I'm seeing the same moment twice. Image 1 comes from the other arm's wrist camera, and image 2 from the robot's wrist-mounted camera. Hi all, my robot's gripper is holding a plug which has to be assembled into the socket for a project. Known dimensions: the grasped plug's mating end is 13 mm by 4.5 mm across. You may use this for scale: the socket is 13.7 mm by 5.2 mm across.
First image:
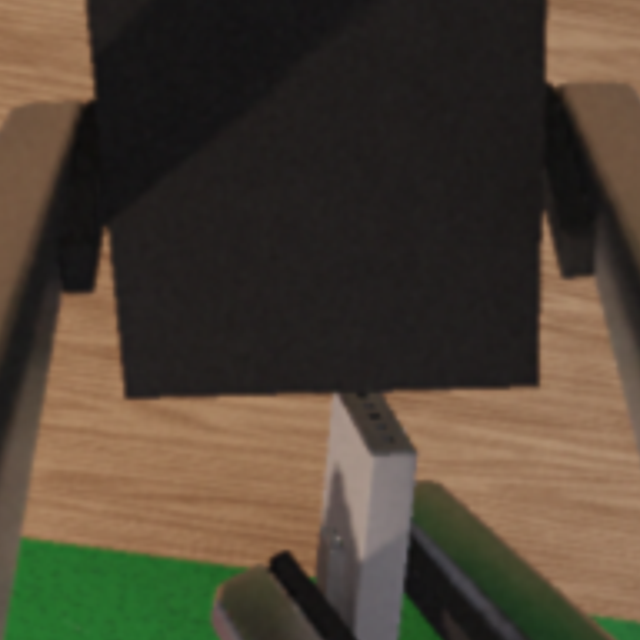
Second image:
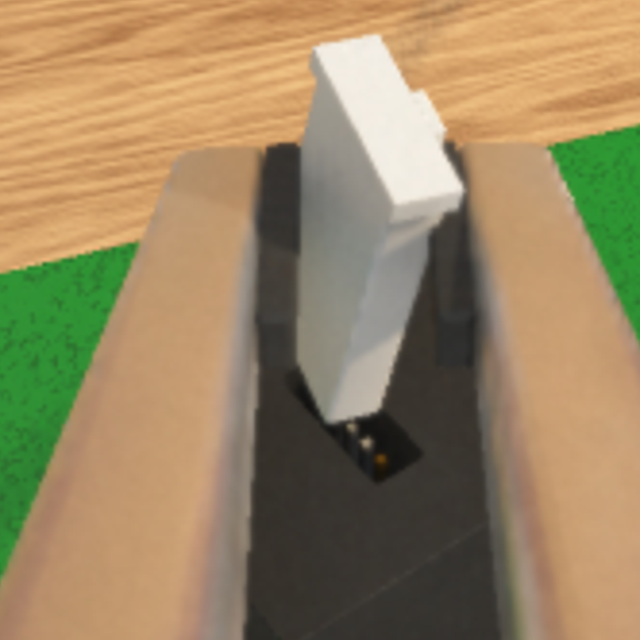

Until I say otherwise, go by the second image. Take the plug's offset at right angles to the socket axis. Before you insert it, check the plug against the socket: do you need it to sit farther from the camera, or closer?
Farther
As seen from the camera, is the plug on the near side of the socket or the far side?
near
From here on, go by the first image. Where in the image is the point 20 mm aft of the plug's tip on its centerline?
[355, 604]
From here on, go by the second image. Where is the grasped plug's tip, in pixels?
[320, 350]
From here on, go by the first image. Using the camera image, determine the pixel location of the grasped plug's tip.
[374, 416]
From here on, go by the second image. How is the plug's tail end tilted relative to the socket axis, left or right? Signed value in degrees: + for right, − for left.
11
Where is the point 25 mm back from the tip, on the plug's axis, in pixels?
[380, 139]
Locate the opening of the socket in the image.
[351, 415]
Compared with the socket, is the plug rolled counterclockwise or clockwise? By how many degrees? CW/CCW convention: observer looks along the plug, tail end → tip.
clockwise, 13°
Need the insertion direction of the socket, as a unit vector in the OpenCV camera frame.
[0.06, 0.72, 0.69]
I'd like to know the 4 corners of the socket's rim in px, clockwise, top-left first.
[278, 378], [328, 349], [427, 455], [376, 486]
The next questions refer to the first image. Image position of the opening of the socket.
[329, 294]
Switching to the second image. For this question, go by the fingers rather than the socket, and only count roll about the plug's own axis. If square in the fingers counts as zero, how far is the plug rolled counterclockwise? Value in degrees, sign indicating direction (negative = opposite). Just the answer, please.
22
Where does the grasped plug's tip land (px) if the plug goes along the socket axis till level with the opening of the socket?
[325, 449]
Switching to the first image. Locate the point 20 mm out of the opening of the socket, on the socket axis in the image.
[336, 470]
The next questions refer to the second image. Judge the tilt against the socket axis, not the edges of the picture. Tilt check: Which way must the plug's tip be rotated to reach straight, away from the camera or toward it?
The tip must be rotated 4° toward the camera.
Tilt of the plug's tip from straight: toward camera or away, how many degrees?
Away, 4°
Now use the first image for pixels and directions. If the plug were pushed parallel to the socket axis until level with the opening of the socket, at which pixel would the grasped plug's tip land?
[371, 301]
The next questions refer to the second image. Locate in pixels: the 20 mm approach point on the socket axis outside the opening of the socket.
[346, 254]
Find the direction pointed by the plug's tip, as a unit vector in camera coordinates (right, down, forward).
[-0.13, 0.67, 0.73]
